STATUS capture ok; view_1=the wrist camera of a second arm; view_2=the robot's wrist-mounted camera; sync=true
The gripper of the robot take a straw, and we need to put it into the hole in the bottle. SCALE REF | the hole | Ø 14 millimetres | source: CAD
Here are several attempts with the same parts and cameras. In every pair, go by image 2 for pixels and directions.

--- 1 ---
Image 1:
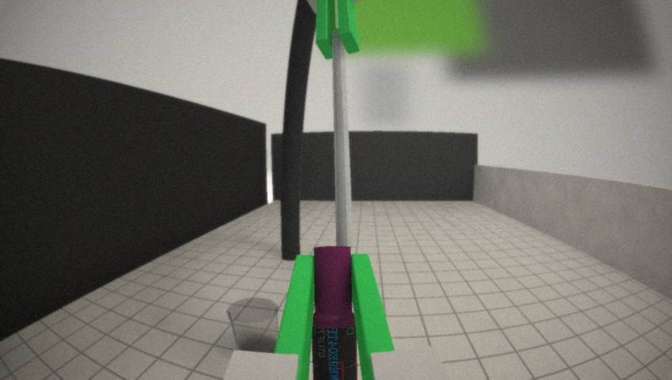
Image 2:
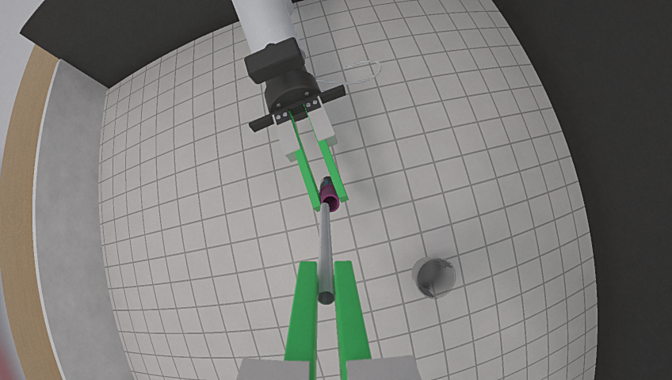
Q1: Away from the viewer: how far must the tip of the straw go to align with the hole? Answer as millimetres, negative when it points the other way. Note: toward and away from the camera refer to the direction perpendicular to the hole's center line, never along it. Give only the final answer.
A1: -3.0
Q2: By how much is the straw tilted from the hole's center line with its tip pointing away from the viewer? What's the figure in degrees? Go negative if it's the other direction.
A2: 0
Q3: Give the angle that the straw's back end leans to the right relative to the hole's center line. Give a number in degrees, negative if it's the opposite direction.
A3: 0
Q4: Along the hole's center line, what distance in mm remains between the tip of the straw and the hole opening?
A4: 0.2 mm

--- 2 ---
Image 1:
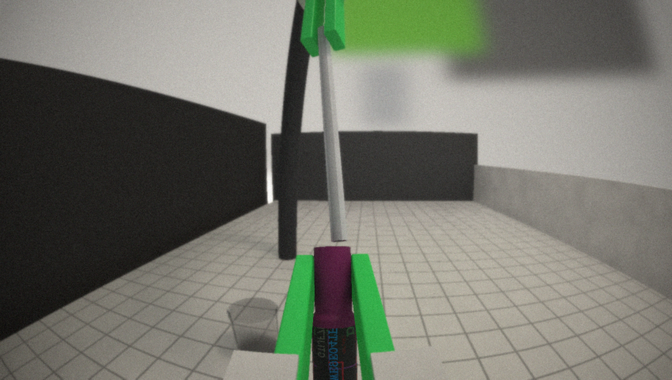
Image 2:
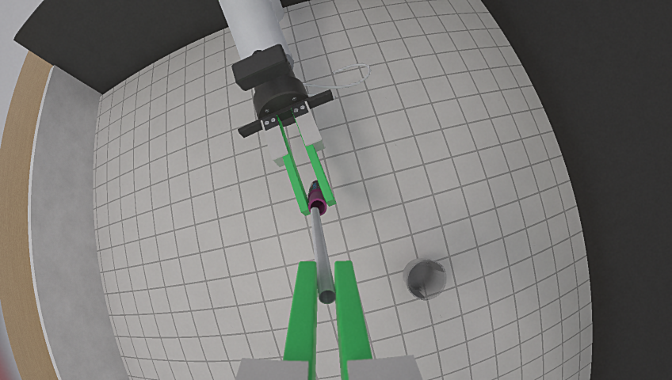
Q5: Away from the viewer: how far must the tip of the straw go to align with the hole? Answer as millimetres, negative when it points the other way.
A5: -3.0
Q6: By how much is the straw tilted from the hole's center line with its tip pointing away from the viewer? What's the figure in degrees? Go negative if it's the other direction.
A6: 1
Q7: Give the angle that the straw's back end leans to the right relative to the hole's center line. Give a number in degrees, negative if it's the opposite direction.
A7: 3
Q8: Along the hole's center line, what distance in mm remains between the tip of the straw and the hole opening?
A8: 3.3 mm

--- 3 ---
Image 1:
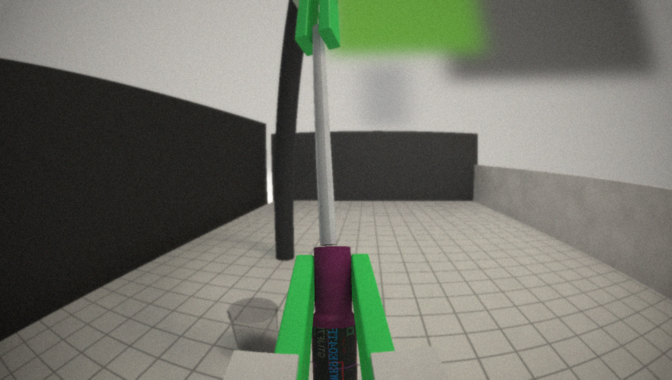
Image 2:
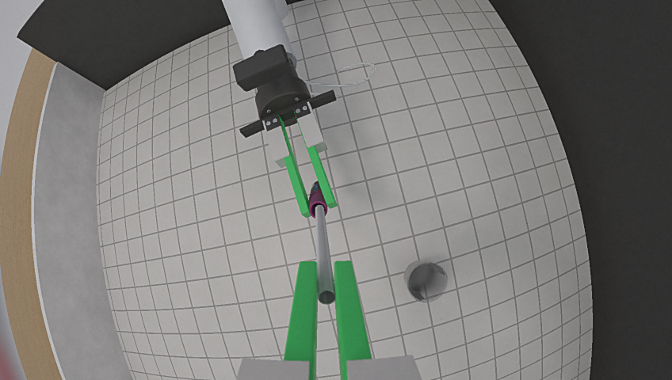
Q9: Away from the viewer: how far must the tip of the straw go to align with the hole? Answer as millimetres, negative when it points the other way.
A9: 1.4
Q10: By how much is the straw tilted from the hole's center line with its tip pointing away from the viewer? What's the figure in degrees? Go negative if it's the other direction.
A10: 2
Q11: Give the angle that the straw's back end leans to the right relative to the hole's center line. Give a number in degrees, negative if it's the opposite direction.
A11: 2
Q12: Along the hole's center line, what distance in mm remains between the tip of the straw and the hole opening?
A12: 1.3 mm

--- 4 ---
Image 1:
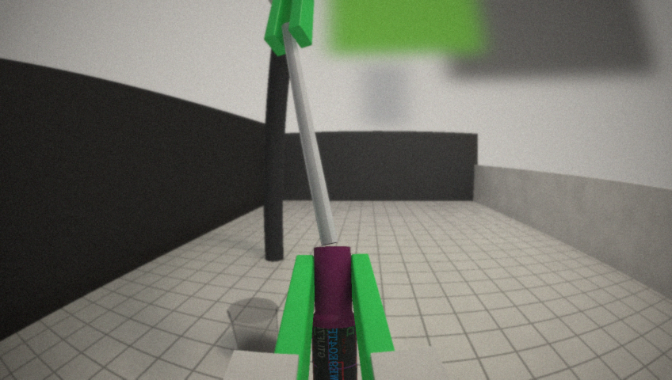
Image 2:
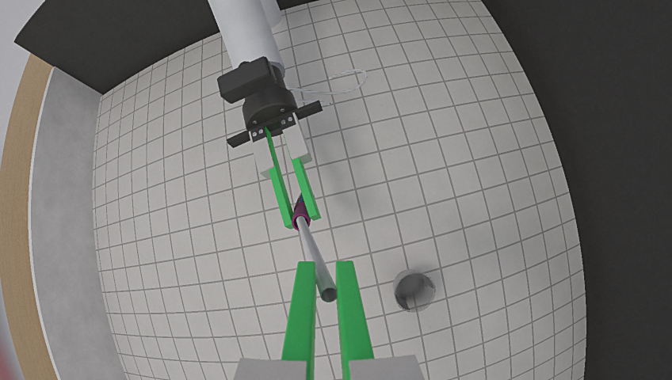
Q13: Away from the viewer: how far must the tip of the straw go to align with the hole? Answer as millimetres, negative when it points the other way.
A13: 2.9
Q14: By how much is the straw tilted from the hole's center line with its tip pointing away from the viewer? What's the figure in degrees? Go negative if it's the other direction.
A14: 8
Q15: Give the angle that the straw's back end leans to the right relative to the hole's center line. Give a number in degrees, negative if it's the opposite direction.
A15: 8
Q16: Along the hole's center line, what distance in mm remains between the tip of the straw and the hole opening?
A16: 1.6 mm

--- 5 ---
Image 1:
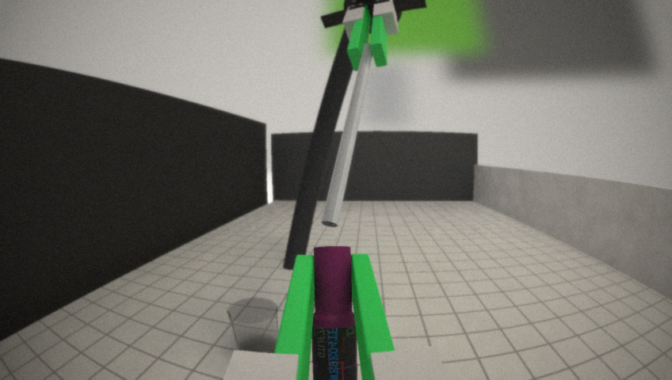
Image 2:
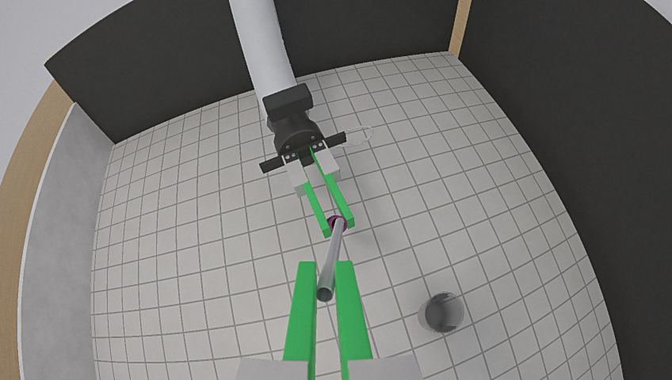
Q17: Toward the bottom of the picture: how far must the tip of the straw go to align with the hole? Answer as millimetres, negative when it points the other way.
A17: 2.8
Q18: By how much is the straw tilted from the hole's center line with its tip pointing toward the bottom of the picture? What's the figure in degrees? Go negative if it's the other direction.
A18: -14
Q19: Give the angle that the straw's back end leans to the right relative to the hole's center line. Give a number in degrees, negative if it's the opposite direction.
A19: -8
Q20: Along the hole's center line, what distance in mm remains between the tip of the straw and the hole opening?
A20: 11.3 mm

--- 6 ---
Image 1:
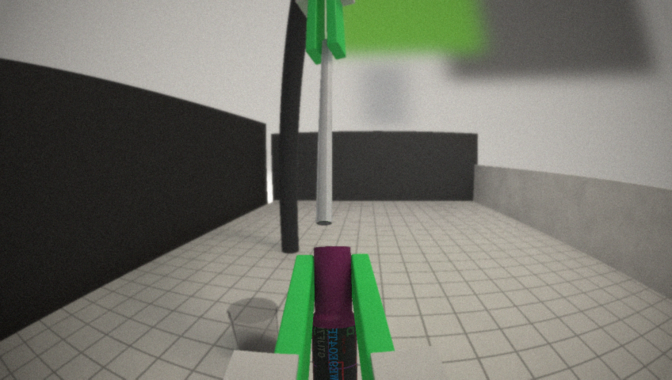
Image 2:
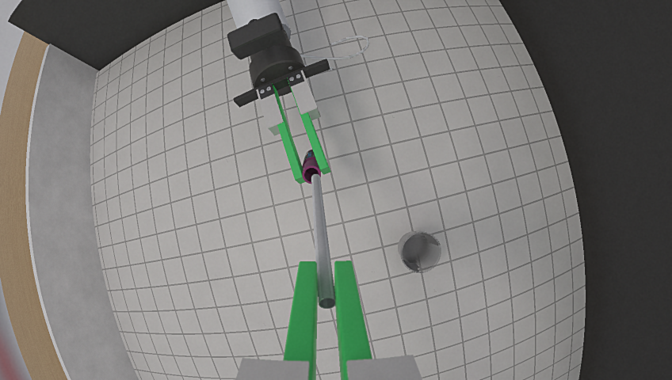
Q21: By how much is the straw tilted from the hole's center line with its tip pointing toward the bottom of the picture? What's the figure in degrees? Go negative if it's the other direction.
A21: -8
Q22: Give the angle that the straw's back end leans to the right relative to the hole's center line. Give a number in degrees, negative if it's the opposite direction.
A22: 2
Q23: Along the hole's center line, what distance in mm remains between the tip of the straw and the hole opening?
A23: 12.4 mm
